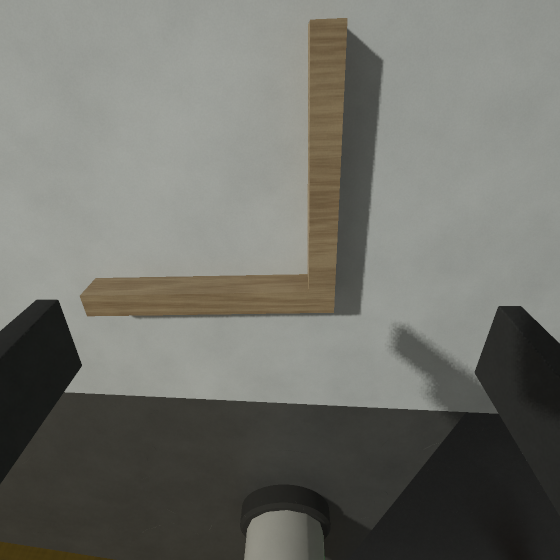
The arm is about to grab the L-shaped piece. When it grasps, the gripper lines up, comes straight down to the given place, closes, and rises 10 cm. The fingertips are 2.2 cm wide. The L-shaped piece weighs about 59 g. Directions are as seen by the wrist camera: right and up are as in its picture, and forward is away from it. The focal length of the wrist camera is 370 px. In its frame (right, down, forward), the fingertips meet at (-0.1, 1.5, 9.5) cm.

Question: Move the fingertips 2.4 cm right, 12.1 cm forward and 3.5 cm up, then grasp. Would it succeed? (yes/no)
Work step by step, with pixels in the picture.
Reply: Open fingertips: (228, 244) and (411, 246)
Their height above the table: 1.3 cm
Way in: clear.
The fingers overlap it by 0.8 cm from their tips.
Width at the pads: 1.5 cm
Once gripped, the pads press on it head-on.
Weight: about 59 g
Center of mass: (257, 244), 3.8 cm horizontally from the middle of where it's gripped
The pads can hold that.
Answer: yes

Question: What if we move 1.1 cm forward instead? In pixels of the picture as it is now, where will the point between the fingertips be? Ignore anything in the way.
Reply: (276, 332)

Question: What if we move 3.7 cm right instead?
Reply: (421, 338)

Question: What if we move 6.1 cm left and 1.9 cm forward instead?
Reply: (78, 328)

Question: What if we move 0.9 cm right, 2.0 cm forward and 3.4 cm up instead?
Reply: (306, 218)
